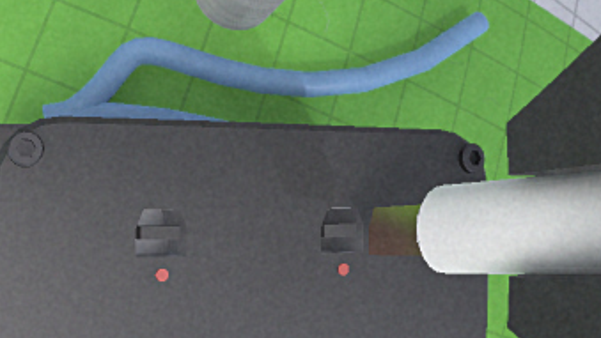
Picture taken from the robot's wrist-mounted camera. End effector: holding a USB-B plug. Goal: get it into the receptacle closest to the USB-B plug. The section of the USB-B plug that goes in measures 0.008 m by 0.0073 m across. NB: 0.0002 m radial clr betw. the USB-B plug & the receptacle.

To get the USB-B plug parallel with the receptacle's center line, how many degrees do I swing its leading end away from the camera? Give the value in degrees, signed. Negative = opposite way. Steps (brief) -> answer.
If it were straight, the USB-B plug would be seen about 32° from end-on
It's seen about 46° from end-on
Its tail end leans 46 - 32 = 14° away from the camera, so its leading end points toward the camera
=> +14

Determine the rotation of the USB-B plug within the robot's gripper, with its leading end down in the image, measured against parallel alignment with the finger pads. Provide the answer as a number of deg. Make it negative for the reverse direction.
+1

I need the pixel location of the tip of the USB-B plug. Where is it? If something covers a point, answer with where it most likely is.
(385, 230)

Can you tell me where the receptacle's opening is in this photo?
(342, 230)

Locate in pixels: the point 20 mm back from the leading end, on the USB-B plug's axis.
(486, 227)

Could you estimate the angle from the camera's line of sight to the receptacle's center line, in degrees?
28 deg

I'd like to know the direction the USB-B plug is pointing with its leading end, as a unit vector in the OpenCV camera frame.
[-0.42, 0.11, 0.90]

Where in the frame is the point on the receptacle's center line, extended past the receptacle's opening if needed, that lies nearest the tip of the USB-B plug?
(379, 231)

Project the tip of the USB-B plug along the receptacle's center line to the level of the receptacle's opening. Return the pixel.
(348, 230)
